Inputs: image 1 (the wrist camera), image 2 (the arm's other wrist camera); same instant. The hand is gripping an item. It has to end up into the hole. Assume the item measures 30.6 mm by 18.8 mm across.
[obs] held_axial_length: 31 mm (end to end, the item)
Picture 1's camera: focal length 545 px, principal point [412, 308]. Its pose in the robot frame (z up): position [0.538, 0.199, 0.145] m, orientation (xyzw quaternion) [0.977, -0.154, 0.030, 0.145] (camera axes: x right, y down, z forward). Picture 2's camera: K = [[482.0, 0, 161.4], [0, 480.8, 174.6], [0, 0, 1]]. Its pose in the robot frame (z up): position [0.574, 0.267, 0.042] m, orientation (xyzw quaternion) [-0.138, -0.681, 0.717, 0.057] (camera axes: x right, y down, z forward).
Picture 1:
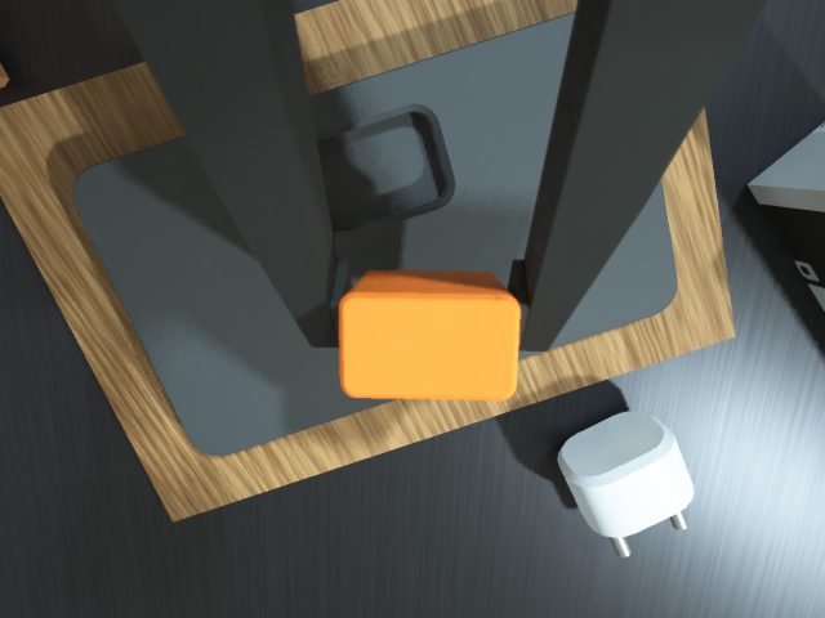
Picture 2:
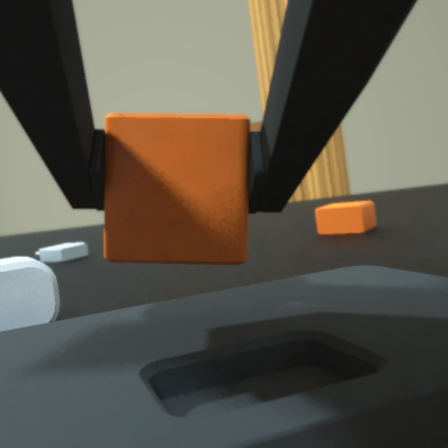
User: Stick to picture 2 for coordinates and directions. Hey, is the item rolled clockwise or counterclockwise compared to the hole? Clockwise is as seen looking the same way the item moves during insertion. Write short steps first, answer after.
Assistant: Across its leading end, its midline runs from [111, 253] to [239, 256]
Matched to the hole, that would run from [112, 258] to [233, 252]
So it's rolled about 18° clockwise
So: clockwise
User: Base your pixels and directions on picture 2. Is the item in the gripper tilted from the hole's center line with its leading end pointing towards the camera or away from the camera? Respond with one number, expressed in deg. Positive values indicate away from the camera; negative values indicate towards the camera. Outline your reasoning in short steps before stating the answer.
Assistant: Leading end at [175, 255]
30 mm back along its center line: [177, 122]
If it were straight, that would be at [159, 124]
The difference has a component of 1.4 px towards the camera
At about 0.64 px/mm, that's 1.4 / 0.64 = 2.2 mm
Its back end leans asin(2.2 / 30) = 4° that way, so its leading end points away from the camera
So: 4
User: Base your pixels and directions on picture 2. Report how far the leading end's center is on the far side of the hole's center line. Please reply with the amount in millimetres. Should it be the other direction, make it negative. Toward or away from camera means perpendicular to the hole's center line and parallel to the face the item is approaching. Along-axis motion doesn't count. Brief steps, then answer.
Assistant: Leading end at [175, 255], hole at [256, 365]
Gap along the axis ≈ 15.6 mm
Pushed straight in, it lands at [183, 323]
Its miss has a component of 47.5 px away from the camera
Scale that way ≈ 1.64 px/mm
Offset = 47.5 / 1.64 = 29.0 mm
So: 29.0
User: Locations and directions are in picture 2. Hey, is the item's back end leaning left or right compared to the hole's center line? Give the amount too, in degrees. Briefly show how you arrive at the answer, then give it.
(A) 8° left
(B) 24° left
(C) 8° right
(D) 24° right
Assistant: Leading end at [175, 255]
30 mm back along its center line: [177, 122]
If it were straight, that would be at [159, 124]
The difference has a component of 18.5 px right
At about 4.42 px/mm, that's 18.5 / 4.42 = 4.2 mm
Its back end leans asin(4.2 / 30) = 8° that way, so its leading end points left
So: C
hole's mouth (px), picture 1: [373, 174]
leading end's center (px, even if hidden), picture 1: [429, 311]
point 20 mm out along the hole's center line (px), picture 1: [376, 178]
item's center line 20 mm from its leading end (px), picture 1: [428, 332]
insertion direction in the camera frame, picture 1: [-0.10, -0.27, 0.96]
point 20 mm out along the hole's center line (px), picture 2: [241, 244]
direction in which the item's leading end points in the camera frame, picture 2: [-0.01, 1.00, 0.05]
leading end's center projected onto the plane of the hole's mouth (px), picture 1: [420, 294]
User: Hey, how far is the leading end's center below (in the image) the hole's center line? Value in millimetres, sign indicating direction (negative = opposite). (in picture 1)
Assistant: 29.5
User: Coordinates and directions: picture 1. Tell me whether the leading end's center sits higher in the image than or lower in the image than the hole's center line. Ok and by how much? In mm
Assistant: 29.5 mm lower
